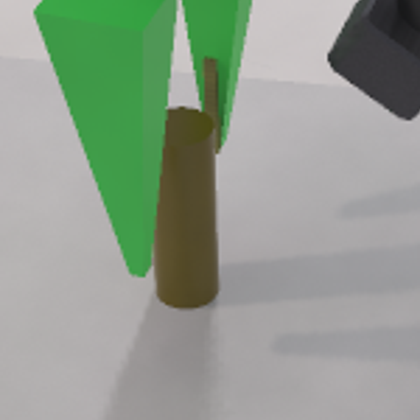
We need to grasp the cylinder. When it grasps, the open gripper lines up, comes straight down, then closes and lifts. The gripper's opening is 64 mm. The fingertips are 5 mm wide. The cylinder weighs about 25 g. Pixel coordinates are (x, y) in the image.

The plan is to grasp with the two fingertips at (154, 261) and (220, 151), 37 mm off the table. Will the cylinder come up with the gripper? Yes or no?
Yes
